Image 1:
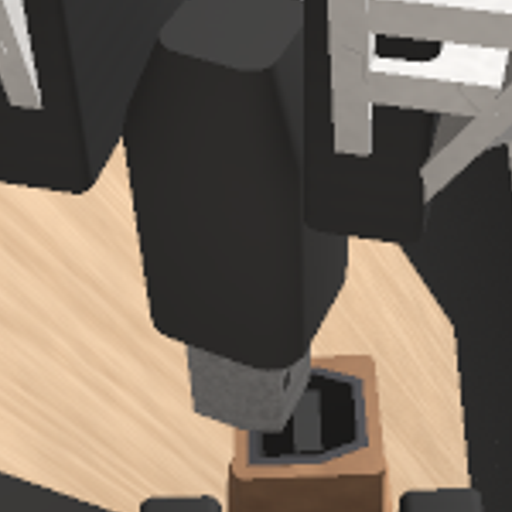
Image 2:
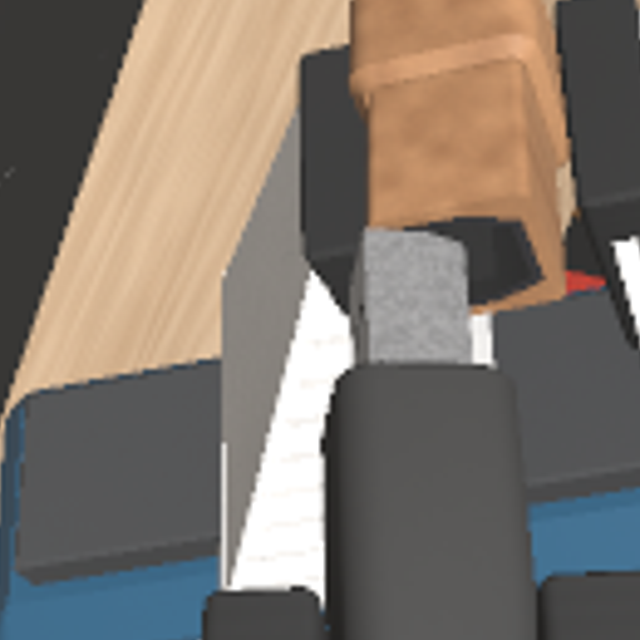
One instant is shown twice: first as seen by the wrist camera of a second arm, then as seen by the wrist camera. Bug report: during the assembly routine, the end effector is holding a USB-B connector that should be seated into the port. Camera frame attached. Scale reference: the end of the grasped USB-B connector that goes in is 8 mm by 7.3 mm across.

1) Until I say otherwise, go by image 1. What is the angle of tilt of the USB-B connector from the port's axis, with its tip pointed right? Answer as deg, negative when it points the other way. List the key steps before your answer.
Tip at (255, 392)
30 mm back along its center line: (240, 111)
If it were straight, that would be at (231, 86)
The difference has a component of 8.3 px right
At about 15.7 px/mm, that's 8.3 / 15.7 = 0.5 mm
Its tail end leans asin(0.5 / 30) = 1° that way, so its tip points left
So: -1

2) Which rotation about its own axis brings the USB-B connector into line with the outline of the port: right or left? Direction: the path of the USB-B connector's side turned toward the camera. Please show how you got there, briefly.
Across its tip, its midline runs from (215, 378) to (295, 407)
Matched to the port, that would run from (211, 393) to (299, 391)
So it's rolled about 26° left
So: right

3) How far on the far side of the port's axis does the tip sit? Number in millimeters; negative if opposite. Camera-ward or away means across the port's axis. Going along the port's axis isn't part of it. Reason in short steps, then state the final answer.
Image 1: tip at (255, 392), port at (306, 413)
Image 2: tip at (406, 260), port at (469, 262)
Let g be the gap along the axis, d the offset away from image 1's camera, and s the offset to the right in image 1
s ≈ -4.1 mm
In image 1 it looks 1.9 mm out along the axis: 0.64 g + 0.77 d + 0.03 s = 1.9
In image 2 it looks -0.3 mm out along the axis: 0.78 g - 0.6 d - 0.16 s = -0.3
Solving: g = 0.5 mm, d = 2.2 mm
So: 2.2

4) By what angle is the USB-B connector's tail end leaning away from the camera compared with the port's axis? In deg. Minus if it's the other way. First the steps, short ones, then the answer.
Tip at (255, 392)
30 mm back along its center line: (240, 111)
If it were straight, that would be at (231, 86)
The difference has a component of 23.9 px closer to the camera
At about 9.05 px/mm, that's 23.9 / 9.05 = 2.6 mm
Its tail end leans asin(2.6 / 30) = 5° that way, so its tip points farther from the camera
So: -5

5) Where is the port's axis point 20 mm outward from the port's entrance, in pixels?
(300, 228)

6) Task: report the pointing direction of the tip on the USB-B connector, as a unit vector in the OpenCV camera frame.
[0.00, 0.64, 0.76]

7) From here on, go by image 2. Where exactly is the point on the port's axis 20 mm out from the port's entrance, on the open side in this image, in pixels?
(479, 501)

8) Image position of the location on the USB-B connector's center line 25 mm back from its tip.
(427, 584)

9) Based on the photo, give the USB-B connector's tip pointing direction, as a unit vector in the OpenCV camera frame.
[-0.08, -0.84, 0.54]

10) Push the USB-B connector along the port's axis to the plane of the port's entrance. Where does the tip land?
(406, 255)

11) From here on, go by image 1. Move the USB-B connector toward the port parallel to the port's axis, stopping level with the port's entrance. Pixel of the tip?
(255, 396)

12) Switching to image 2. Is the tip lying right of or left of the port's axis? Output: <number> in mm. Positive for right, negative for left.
-4.6

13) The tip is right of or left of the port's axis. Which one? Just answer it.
left
